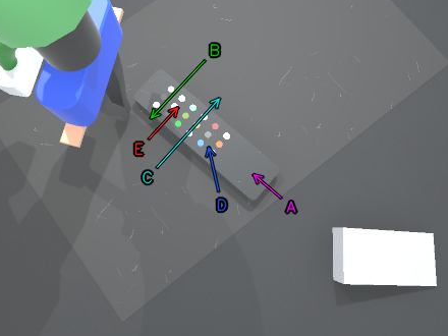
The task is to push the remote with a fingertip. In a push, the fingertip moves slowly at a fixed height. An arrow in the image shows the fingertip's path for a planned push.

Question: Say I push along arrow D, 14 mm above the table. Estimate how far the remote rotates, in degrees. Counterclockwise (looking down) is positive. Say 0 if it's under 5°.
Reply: 15
